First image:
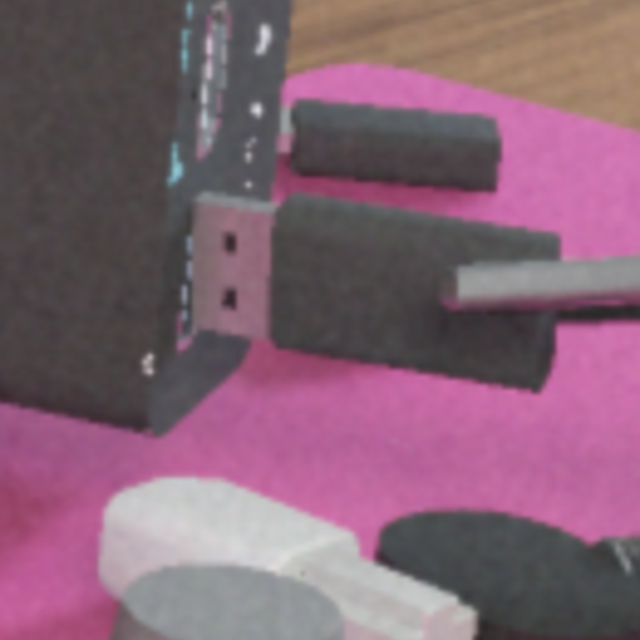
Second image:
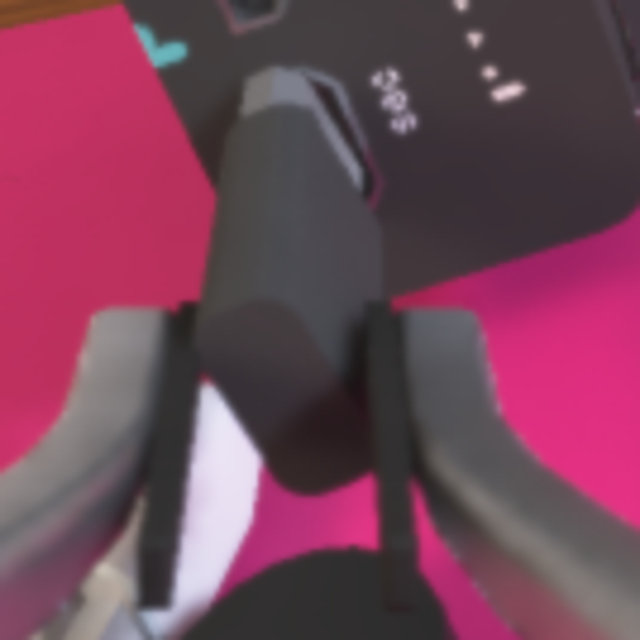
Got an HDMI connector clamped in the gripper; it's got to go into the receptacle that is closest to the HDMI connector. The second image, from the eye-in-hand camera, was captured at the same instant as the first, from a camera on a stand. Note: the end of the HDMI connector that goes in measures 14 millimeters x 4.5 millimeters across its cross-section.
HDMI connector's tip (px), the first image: [197, 255]
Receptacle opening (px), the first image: [194, 271]
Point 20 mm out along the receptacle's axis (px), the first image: [380, 309]
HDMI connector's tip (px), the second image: [309, 132]
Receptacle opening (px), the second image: [326, 145]
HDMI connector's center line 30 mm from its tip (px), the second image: [292, 339]
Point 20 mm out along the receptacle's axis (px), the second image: [323, 283]
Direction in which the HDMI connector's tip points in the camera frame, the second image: [0.04, -0.36, 0.93]
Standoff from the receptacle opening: 0.4 mm
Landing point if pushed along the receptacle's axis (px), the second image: [309, 130]
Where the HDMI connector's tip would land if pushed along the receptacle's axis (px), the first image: [193, 255]
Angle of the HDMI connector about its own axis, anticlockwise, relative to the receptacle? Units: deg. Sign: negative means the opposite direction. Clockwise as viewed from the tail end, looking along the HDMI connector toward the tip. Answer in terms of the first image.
7
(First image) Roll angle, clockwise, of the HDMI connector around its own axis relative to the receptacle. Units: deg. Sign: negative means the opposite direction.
-7
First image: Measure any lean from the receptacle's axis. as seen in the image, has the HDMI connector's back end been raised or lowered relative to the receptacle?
it's been raised.
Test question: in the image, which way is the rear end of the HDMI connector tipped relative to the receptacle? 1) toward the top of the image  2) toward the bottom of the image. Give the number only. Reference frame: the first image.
1
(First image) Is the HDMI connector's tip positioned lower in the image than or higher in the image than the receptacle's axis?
Higher
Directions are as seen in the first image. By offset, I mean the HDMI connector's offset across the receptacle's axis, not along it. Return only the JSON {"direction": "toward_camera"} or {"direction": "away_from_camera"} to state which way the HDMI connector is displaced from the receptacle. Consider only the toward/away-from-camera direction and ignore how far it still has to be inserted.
{"direction": "toward_camera"}
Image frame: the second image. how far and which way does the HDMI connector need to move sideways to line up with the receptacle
1.5 mm right
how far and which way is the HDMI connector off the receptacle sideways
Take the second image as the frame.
1.5 mm left
